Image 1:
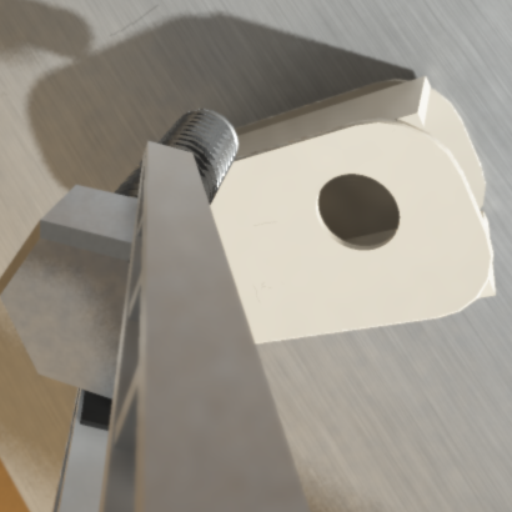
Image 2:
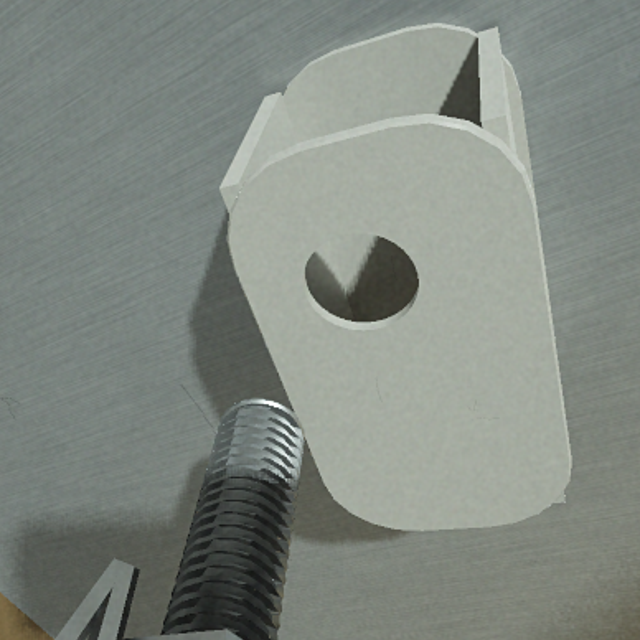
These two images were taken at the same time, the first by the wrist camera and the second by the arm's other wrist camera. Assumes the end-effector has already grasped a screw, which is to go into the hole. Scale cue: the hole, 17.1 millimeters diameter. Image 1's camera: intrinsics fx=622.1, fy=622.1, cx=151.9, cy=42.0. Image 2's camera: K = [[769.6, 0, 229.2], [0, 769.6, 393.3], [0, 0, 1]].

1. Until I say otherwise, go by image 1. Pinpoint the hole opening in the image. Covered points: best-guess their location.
(356, 212)

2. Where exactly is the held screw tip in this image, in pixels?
(205, 140)

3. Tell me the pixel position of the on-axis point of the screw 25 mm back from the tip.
(173, 187)

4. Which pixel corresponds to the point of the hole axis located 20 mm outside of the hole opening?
(341, 256)

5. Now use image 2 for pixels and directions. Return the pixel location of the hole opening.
(359, 284)

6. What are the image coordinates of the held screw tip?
(262, 431)

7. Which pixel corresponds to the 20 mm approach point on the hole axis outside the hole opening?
(344, 369)

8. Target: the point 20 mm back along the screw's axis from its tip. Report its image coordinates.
(245, 509)

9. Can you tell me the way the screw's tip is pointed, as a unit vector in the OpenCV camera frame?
[0.16, -0.58, 0.80]

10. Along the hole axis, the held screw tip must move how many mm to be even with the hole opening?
1.0 mm

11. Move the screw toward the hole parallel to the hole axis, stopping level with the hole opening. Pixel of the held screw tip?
(263, 427)

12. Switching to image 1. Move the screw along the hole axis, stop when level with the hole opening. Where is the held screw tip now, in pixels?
(207, 139)

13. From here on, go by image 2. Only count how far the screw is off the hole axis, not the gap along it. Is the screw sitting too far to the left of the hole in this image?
Yes

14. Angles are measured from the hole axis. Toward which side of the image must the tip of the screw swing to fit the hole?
Right

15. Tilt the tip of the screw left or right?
Right

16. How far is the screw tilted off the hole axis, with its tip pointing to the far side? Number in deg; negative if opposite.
6.4

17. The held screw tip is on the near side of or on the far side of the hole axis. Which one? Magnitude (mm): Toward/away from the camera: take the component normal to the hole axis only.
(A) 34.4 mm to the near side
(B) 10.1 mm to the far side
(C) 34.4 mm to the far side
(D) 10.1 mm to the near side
C
